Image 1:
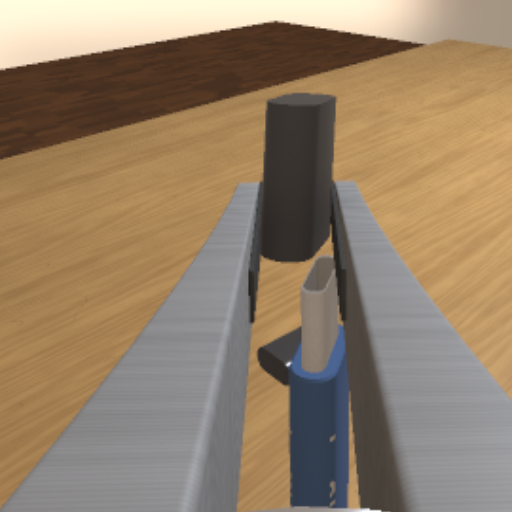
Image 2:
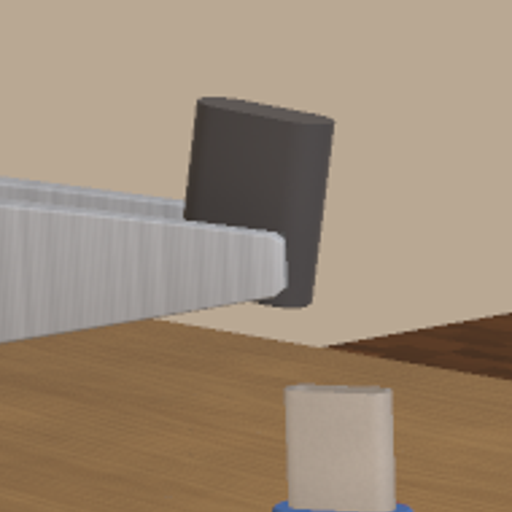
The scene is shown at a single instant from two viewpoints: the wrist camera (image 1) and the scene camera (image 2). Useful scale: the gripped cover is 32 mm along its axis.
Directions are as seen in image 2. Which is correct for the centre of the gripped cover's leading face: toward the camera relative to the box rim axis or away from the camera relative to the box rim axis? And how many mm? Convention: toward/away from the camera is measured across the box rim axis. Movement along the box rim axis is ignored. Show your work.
Image 2: lower end at [243, 292], box rim at [337, 389]
Image 1: lower end at [296, 244], box rim at [320, 273]
Let g be the gap along the axis, d the offset away from image 2's camera, and s the offset to the right in image 2
s ≈ -15.7 mm
In image 2 it looks 17.4 mm out along the axis: 0.98 g + 0.19 d = 17.4
In image 1 it looks -5.4 mm across the axis (right is positive): -0.98 d - 0.18 s = -5.4
Solving: g = 16.1 mm, d = 8.4 mm
=> 8.4 mm away

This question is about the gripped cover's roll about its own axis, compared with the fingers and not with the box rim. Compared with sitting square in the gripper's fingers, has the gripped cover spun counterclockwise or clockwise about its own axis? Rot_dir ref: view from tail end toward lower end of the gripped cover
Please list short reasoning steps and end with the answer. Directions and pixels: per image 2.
Across its lower end, its midline runs from [179, 278] to [308, 306]
Square in the fingers, that would run from [173, 282] to [313, 302]
So it's rolled about 16° clockwise
=> Clockwise

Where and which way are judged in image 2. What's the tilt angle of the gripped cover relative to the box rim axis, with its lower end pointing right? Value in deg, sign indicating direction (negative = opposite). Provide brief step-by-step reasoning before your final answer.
Lower end at [243, 292]
30 mm back along its center line: [264, 123]
If it were straight, that would be at [237, 120]
The difference has a component of 26.8 px right
At about 5.81 px/mm, that's 26.8 / 5.81 = 4.6 mm
Its tail end leans asin(4.6 / 30) = 9° that way, so its lower end points left
=> -9

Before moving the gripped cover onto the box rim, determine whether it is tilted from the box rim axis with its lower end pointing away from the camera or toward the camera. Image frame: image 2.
Away

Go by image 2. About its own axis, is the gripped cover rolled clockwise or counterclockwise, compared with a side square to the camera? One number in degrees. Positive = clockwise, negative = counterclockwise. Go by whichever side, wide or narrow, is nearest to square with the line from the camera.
23

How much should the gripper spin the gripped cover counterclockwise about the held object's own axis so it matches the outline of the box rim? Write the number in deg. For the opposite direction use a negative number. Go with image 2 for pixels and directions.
0

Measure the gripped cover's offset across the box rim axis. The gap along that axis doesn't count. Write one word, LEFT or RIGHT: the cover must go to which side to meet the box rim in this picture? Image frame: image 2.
RIGHT

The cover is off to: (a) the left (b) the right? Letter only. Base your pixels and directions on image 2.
a
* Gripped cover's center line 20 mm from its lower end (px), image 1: [300, 154]
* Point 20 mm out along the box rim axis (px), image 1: [320, 197]
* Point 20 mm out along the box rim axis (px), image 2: [334, 274]
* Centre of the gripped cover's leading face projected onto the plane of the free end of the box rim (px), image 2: [247, 384]
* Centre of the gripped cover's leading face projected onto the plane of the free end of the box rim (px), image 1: [296, 311]

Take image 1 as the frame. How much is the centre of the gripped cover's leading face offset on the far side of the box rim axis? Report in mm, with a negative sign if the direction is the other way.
-16.8

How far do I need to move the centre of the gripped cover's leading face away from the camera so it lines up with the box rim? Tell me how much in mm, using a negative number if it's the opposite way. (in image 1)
16.8
